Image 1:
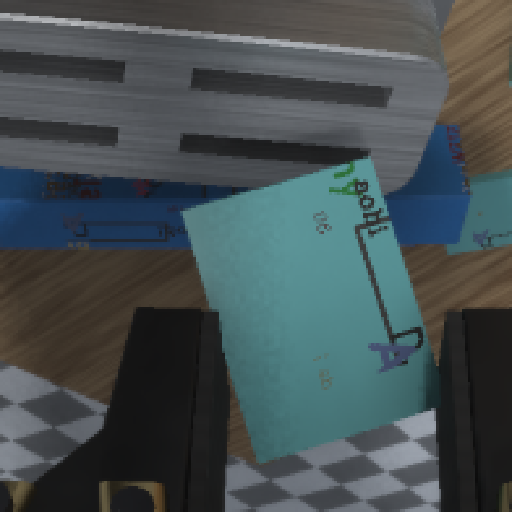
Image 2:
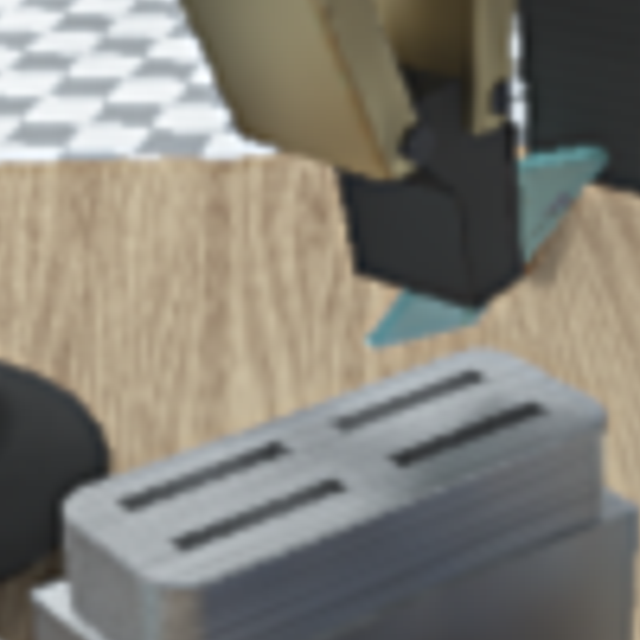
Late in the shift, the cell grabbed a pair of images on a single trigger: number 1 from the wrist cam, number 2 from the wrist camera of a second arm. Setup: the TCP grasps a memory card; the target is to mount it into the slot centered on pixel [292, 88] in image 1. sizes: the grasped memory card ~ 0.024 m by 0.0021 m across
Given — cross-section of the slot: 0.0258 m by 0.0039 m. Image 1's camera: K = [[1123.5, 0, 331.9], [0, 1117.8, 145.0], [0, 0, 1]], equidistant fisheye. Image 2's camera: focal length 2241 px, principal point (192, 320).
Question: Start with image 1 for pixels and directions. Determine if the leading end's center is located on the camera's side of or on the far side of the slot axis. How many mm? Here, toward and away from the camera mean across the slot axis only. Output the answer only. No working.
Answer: Far side, 3.8 mm

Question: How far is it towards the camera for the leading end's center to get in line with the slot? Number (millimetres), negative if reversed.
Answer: 3.8

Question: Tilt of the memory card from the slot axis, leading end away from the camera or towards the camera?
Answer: Towards

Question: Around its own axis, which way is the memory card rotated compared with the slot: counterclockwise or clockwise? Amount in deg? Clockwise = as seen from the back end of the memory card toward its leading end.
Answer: Counterclockwise, 12°

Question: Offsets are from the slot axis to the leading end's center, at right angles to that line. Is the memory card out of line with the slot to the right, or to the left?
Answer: left

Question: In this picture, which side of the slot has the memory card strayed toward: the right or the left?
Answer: It has strayed toward the left.
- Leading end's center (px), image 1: (275, 184)
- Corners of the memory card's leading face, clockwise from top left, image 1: (181, 209), (369, 155), (367, 159), (181, 212)
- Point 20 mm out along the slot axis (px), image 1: (300, 211)
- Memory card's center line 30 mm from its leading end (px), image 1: (348, 418)
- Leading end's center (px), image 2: (420, 333)
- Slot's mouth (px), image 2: (410, 399)
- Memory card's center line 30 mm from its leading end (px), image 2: (550, 168)
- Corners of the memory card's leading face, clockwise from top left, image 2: (364, 339), (464, 315), (474, 326), (374, 351)
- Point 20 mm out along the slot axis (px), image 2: (411, 267)
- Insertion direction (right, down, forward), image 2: [0.04, 0.90, 0.43]
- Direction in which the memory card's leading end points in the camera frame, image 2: [-0.49, 0.69, 0.53]
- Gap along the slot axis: 12.5 mm
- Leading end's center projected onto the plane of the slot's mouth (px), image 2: (420, 415)
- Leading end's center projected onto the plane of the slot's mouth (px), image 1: (272, 110)
